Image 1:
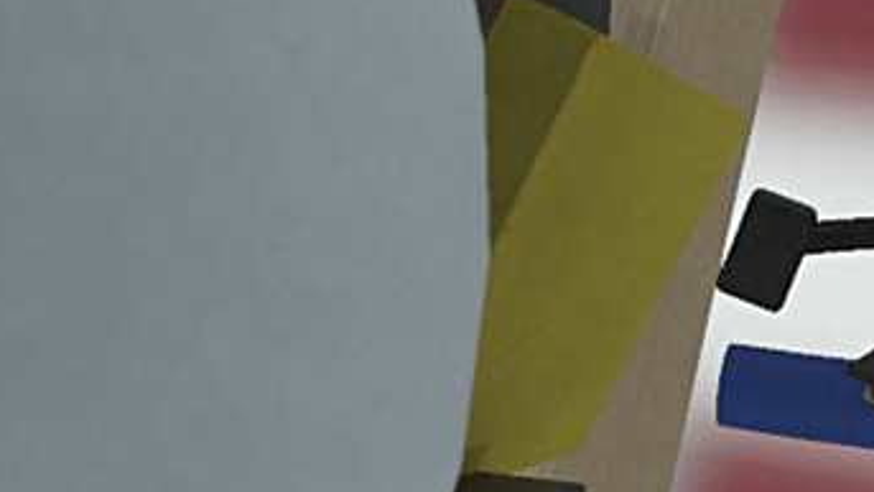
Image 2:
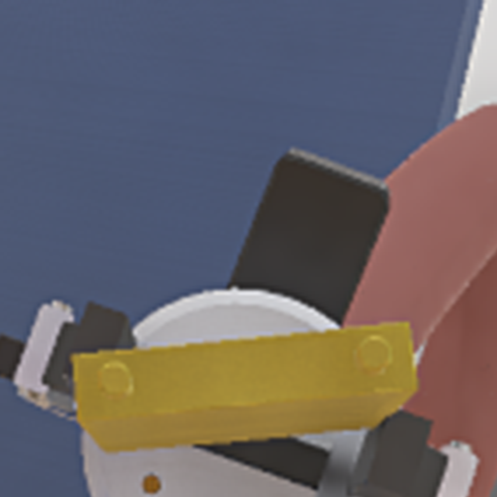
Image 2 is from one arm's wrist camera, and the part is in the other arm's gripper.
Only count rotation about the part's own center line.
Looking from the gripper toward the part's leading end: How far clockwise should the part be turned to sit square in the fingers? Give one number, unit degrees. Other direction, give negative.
-25

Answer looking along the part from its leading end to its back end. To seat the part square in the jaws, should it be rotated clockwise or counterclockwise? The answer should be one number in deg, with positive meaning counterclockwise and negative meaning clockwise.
-25

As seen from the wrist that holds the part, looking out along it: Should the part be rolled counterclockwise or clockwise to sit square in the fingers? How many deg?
Counterclockwise, 25°

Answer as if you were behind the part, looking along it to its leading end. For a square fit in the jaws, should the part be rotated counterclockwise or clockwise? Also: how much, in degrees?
Counterclockwise, 25°

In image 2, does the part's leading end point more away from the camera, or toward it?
Toward
